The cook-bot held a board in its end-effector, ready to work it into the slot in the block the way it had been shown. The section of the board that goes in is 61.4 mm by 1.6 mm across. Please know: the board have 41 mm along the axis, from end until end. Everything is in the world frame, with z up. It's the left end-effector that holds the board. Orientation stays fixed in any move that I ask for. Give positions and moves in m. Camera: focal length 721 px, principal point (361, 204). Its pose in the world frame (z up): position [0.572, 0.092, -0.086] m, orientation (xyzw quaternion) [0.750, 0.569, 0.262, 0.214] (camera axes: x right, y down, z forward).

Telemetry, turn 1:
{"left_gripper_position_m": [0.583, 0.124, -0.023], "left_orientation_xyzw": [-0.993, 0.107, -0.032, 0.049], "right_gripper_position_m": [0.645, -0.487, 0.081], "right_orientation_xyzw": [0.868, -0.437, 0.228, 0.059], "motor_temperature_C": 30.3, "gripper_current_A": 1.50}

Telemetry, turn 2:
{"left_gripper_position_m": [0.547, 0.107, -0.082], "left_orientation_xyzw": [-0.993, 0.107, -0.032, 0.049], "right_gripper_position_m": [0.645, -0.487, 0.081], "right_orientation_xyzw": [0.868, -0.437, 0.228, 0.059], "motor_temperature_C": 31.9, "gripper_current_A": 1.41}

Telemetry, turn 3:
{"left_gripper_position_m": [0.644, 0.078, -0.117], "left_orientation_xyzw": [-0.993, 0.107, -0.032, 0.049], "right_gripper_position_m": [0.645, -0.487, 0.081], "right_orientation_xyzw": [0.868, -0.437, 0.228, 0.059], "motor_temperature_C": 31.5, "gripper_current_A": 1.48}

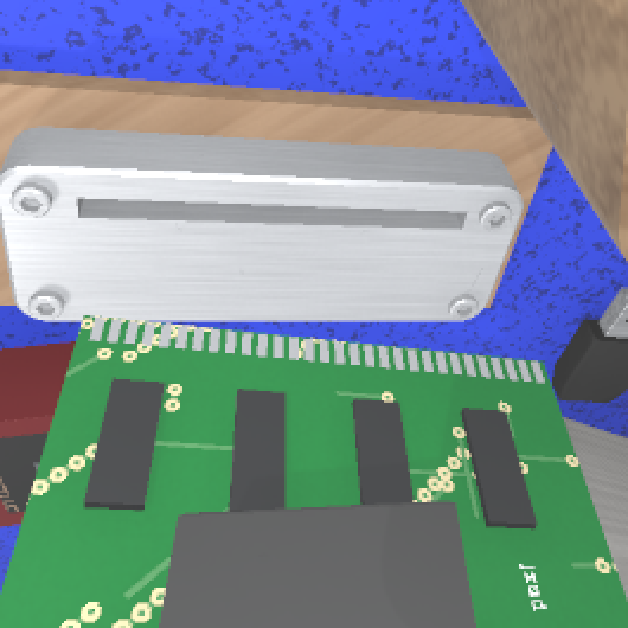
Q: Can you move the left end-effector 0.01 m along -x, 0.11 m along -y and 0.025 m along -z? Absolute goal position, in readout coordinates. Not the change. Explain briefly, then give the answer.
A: Now at [0.644, 0.078, -0.117]
Move by [-0.010, -0.110, -0.025]
x: 0.644 - 0.010 = 0.634
y: 0.078 - 0.110 = -0.032
z: -0.117 - 0.025 = -0.142
Final answer: [0.634, -0.032, -0.142]
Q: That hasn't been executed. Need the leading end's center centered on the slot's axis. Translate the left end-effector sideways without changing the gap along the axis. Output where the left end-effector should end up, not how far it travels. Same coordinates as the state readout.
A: [0.645, 0.074, -0.117]
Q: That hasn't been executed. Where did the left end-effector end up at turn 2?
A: [0.547, 0.107, -0.082]
